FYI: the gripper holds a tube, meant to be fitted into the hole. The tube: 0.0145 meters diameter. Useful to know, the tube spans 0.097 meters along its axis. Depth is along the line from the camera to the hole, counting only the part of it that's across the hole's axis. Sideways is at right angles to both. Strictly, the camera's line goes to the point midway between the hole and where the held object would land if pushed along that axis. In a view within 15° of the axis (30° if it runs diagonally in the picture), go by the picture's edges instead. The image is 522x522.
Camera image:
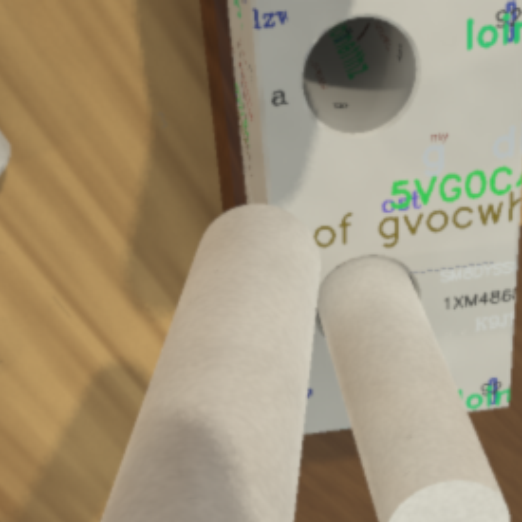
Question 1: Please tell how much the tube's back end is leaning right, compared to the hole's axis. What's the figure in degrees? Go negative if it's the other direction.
-8
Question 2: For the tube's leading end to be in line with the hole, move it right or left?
right
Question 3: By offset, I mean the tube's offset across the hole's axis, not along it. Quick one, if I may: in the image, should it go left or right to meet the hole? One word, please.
right
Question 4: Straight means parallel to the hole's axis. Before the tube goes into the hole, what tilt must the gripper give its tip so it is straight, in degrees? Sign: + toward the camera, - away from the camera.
+10°
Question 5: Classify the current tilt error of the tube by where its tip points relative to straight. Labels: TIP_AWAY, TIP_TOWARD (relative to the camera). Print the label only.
TIP_AWAY
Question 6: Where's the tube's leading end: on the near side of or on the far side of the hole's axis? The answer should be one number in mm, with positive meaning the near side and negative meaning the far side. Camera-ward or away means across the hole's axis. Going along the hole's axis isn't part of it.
-3.7
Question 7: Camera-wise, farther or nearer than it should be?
Farther
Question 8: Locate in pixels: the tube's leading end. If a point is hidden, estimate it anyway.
(258, 262)
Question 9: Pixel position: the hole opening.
(360, 78)
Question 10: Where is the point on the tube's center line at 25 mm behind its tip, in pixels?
(239, 349)
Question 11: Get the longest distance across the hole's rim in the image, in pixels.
121
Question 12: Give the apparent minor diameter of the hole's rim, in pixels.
108
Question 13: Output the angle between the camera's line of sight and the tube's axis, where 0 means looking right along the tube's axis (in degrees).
20
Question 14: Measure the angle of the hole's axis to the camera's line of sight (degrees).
22
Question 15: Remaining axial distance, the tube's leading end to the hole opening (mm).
30.5 mm
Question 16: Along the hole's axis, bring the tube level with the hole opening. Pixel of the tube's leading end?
(234, 159)
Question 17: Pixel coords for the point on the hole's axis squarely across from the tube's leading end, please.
(406, 172)
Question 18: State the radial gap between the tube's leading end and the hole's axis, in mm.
19.4
